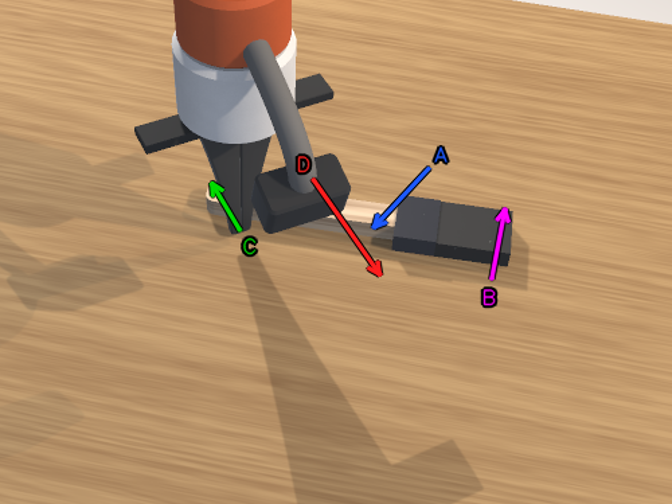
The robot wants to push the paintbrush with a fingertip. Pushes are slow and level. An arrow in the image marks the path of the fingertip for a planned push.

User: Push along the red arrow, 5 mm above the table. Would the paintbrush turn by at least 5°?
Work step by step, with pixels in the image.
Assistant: The push goes from (313, 179) to (379, 274).
In the image, it goes mostly down.
The center of mass is at (381, 220).
The push's line passes left of the center of mass.
Pushing down, left of the center of mass, turns it counterclockwise.
Answer: Yes
